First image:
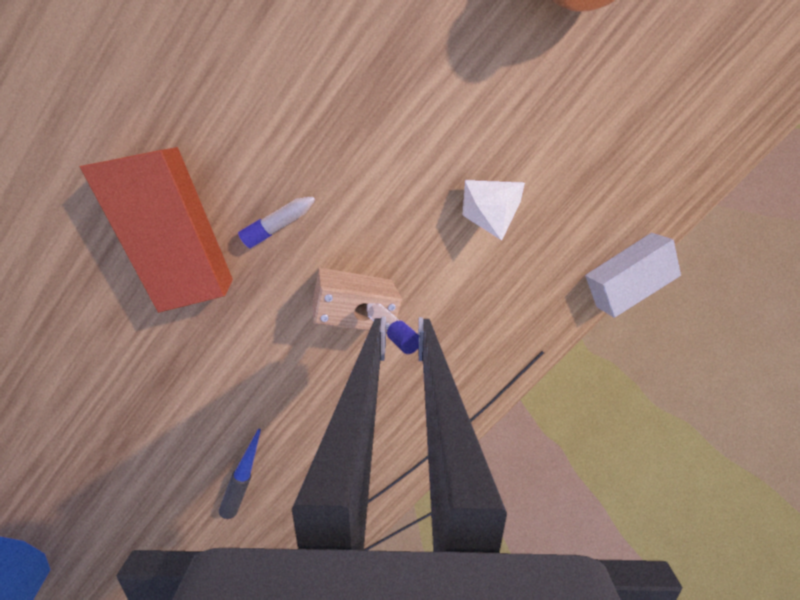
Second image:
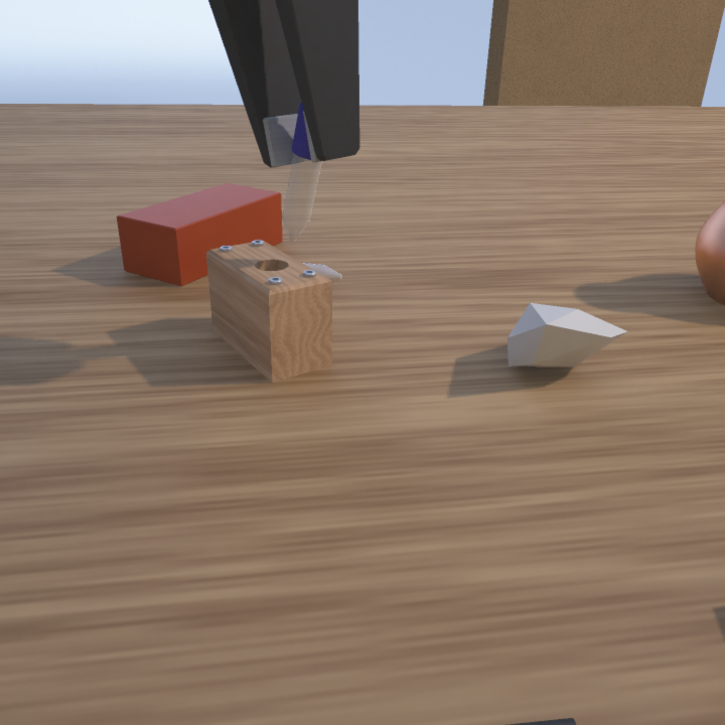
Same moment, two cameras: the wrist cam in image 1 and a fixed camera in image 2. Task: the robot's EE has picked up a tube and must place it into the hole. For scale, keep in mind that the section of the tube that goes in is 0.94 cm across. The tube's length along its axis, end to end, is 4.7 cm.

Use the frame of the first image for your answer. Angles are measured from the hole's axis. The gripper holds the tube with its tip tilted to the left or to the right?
The tip is tilted to the left.

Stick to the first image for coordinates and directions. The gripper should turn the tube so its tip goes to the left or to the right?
So the tip goes to the right.

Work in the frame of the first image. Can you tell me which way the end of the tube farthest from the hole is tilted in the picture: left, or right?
Right

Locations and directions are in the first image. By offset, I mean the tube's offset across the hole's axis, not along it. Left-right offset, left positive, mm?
-4.0 mm

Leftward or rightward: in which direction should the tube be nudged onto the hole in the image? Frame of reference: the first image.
Leftward

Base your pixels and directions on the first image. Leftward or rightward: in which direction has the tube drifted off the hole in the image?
Rightward

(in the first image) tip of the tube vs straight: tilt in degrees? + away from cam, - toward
-5°

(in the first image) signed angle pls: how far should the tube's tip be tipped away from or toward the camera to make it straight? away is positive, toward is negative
+5°

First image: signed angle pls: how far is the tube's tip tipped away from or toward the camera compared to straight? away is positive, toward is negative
-5°

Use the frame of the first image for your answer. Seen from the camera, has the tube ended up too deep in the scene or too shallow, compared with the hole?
Too shallow

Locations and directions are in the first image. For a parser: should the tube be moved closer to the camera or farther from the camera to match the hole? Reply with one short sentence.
It should be moved farther from the camera.

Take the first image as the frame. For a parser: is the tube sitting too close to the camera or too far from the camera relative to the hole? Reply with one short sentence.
It is too close to the camera.
